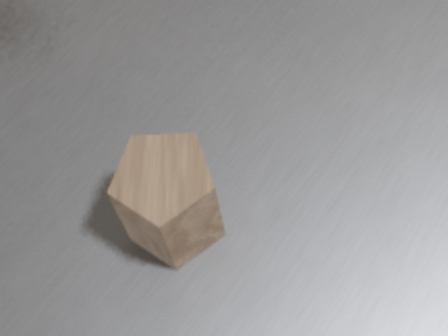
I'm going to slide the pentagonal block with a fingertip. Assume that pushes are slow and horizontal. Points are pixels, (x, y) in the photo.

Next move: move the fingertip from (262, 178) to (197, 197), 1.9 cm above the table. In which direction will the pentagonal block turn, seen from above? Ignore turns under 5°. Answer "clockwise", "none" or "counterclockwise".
none
